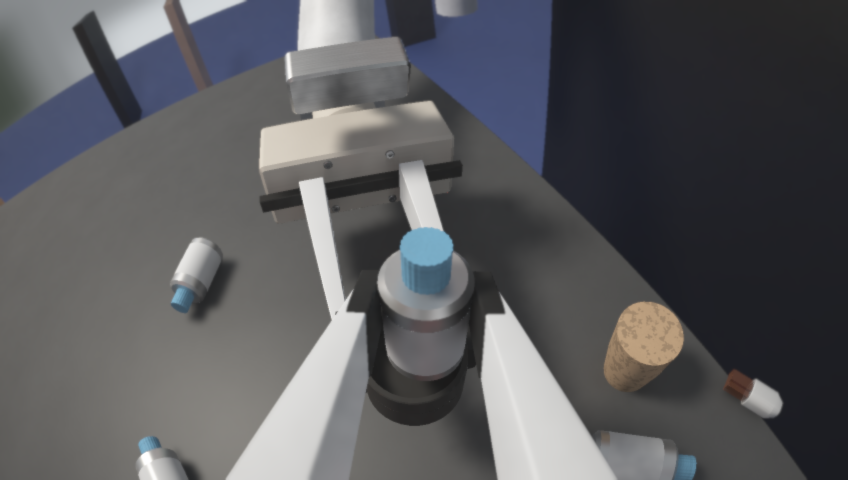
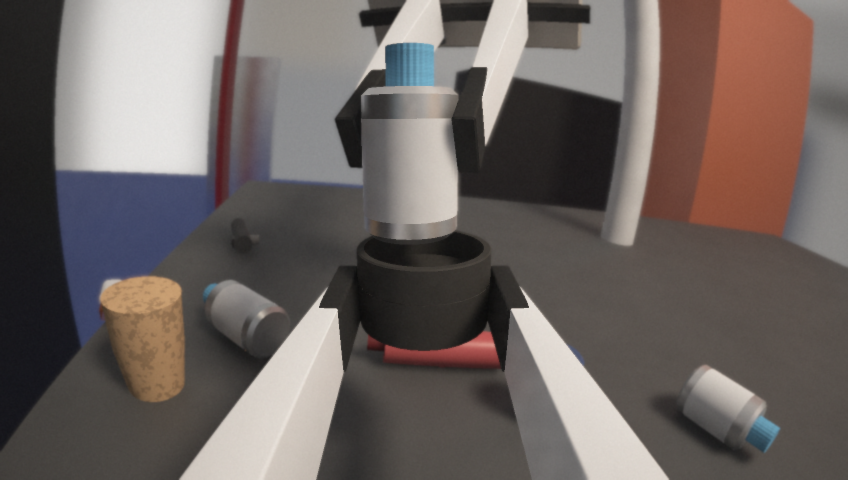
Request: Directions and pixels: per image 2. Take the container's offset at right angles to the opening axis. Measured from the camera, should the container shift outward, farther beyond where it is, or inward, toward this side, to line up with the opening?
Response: Inward
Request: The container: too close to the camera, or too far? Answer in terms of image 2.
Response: Too far
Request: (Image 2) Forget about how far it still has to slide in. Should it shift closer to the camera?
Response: Yes
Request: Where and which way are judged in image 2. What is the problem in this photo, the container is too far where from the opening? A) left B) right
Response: A
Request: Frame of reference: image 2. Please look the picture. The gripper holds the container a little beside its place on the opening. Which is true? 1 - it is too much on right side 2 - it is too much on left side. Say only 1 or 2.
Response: 2
